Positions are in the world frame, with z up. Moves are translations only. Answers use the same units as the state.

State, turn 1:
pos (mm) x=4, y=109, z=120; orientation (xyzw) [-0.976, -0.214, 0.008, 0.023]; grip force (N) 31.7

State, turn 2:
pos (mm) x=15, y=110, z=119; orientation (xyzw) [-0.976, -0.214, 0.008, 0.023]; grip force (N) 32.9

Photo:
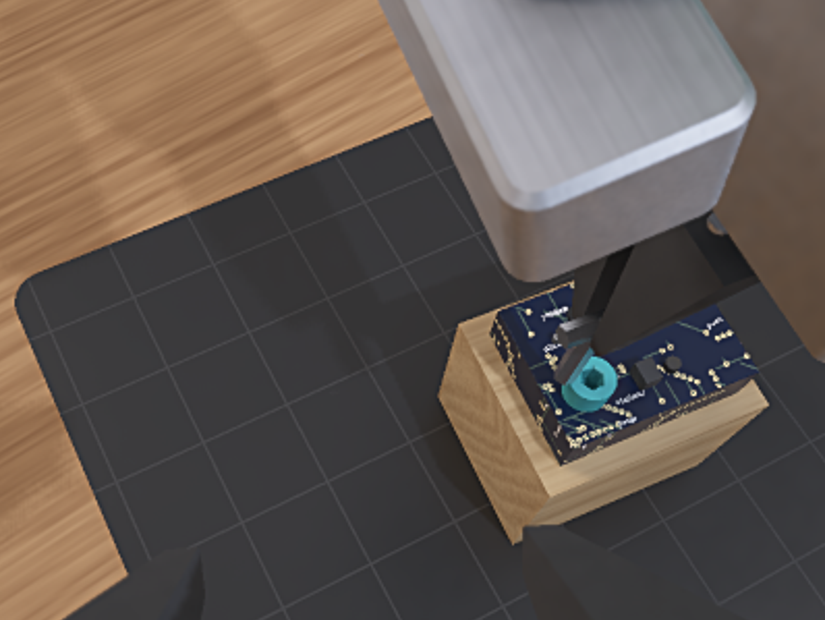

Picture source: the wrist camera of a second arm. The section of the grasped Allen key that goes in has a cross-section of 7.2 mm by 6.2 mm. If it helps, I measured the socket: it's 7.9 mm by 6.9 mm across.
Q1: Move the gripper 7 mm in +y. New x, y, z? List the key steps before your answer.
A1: Now at x=15, y=110, z=119
Move by x=0, y=7, z=0
x: 15 + 0 = 15
y: 110 + 7 = 117
z: 119 + 0 = 119
Answer: x=15, y=117, z=119
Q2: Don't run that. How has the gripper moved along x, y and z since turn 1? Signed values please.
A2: x=11, y=1, z=-1
